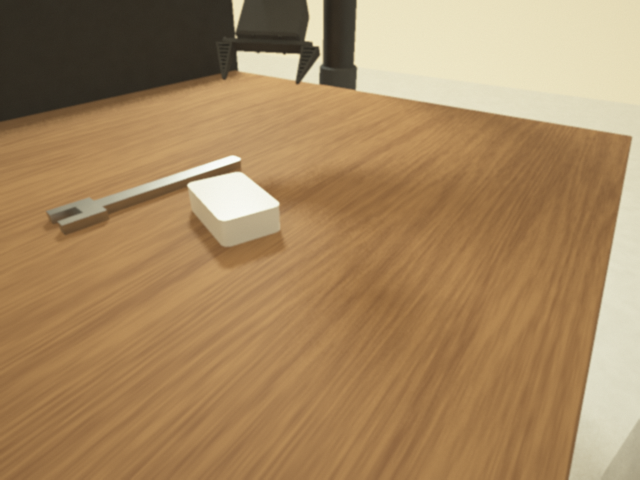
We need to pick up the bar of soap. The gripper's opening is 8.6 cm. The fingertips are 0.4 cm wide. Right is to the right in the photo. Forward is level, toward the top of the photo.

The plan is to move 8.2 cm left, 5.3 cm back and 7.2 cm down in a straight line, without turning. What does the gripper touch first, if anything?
Nothing
